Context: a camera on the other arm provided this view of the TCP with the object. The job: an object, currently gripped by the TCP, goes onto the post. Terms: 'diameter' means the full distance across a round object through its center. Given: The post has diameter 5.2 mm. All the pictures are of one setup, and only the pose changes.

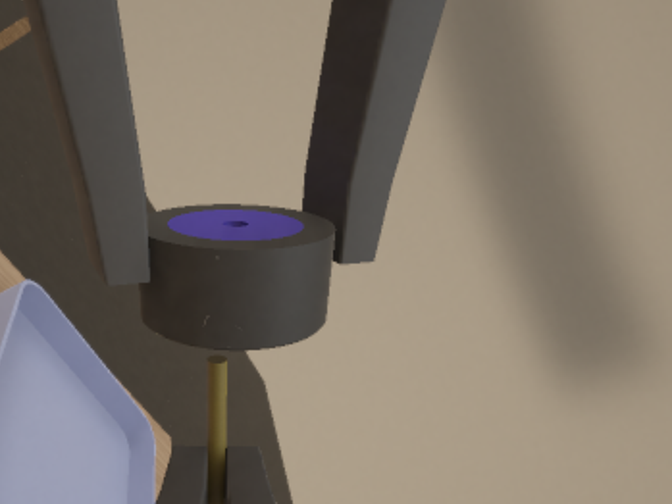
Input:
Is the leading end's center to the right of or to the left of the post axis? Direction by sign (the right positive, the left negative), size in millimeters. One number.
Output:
4
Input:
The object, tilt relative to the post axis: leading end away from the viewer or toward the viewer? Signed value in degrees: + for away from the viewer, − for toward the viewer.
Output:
0
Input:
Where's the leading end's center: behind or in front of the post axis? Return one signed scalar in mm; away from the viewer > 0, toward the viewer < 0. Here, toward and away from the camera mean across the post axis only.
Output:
0

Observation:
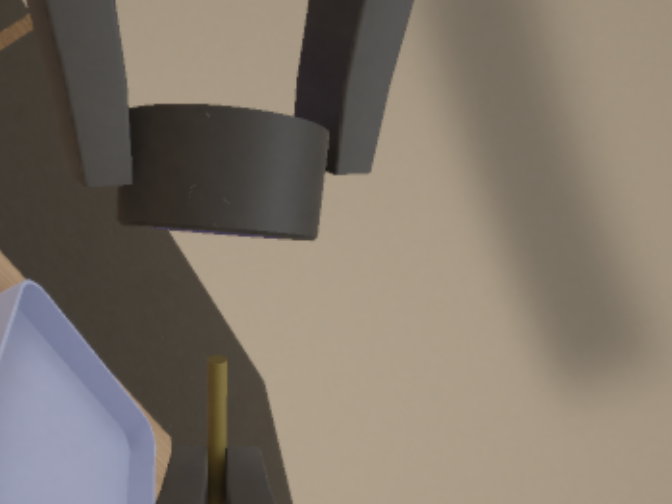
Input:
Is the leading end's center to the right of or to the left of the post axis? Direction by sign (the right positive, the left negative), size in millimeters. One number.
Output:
0
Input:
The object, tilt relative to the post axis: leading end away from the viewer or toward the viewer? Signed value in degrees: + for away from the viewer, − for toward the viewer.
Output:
-14
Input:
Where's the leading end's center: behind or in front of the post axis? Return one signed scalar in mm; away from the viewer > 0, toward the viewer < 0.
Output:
-1

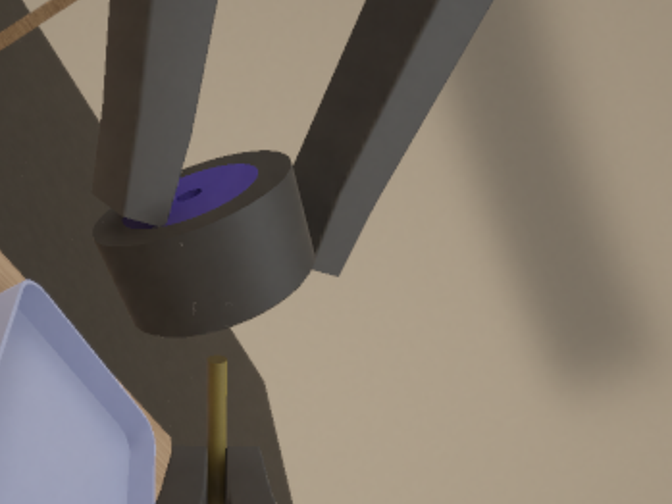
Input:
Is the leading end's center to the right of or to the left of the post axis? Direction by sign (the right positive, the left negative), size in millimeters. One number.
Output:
1
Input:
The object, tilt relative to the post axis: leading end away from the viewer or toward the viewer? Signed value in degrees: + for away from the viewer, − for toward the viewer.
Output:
7
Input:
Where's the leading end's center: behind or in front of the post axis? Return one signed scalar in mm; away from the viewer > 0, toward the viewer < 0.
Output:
-2

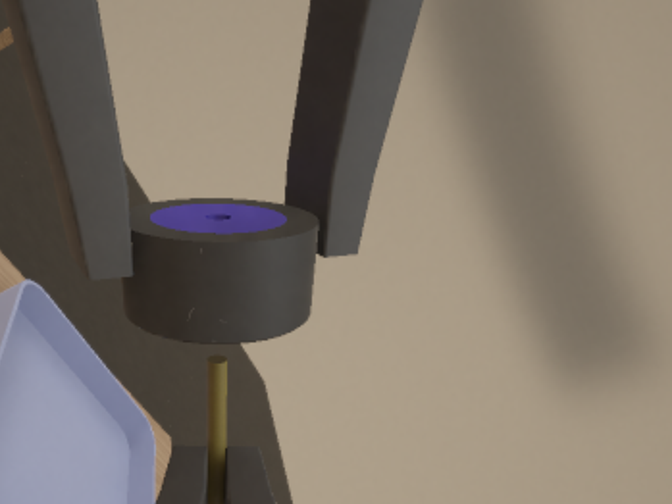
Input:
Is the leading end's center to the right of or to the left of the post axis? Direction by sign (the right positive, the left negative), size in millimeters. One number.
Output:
0
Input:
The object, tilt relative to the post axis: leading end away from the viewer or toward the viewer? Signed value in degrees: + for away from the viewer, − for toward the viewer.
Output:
0
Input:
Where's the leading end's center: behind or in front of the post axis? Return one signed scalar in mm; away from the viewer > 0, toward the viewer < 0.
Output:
0

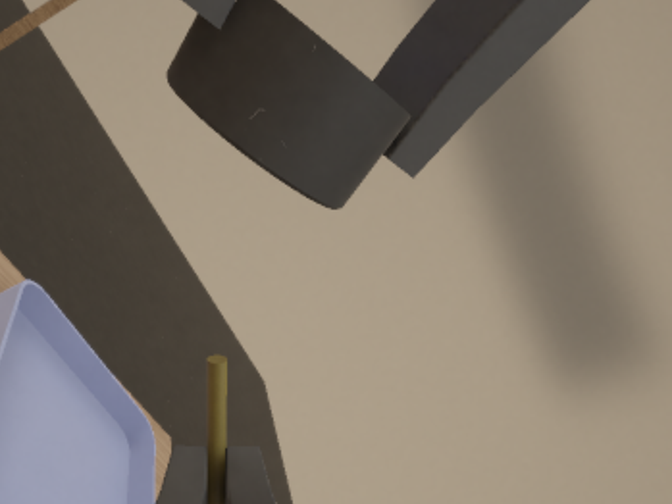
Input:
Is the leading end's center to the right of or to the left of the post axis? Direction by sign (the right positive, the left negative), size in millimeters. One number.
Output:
8
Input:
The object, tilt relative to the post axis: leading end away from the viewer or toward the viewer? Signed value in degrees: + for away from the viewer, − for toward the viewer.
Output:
4
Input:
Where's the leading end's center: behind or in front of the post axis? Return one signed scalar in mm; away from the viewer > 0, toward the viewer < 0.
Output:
-1
